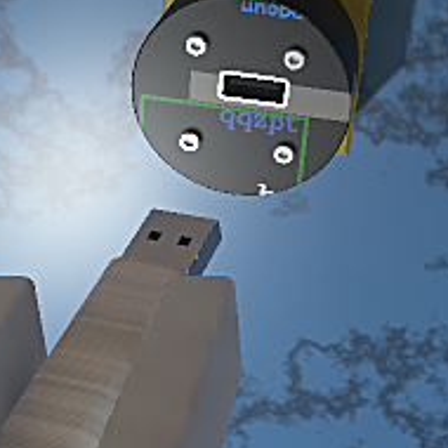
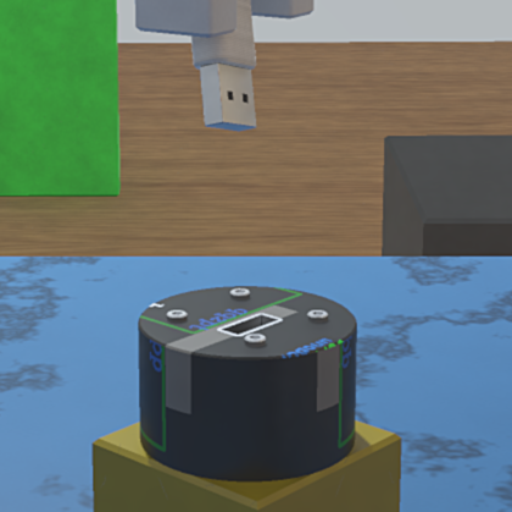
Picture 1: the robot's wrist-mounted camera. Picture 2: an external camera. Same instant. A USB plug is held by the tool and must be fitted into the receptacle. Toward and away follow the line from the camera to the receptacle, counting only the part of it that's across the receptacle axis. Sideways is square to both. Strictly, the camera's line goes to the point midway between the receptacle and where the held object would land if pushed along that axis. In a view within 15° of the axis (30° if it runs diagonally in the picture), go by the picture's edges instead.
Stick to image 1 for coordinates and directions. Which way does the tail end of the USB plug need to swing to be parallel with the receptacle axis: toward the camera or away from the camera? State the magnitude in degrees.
toward, 20.9°
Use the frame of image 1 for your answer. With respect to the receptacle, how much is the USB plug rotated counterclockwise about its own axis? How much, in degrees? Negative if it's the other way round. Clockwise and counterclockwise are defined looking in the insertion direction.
8.8
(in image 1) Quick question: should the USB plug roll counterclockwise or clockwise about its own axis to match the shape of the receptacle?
clockwise
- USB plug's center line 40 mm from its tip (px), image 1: [60, 434]
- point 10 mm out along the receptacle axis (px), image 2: [250, 276]
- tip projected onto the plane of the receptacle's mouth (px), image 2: [231, 310]
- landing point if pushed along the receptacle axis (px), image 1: [229, 125]
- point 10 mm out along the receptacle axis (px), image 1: [245, 109]
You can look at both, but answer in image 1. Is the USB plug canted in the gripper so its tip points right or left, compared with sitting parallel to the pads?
right
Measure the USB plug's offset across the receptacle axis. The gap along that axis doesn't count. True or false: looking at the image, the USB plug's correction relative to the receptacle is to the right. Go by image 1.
True
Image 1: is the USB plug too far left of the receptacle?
yes
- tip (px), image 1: [187, 222]
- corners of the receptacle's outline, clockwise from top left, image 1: [223, 73], [285, 82], [283, 104], [221, 95]
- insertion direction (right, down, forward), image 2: [0.01, 0.97, 0.23]
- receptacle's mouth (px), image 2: [250, 324]
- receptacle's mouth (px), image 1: [253, 88]
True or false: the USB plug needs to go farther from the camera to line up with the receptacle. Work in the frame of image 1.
False
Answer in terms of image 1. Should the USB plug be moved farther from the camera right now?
No
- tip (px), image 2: [231, 127]
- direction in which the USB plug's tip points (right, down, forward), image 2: [0.09, 0.99, -0.14]
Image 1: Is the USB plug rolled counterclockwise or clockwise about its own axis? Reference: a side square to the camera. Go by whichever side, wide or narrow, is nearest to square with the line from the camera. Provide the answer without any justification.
counterclockwise
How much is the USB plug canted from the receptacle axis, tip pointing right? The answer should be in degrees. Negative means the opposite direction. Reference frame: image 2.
5.3
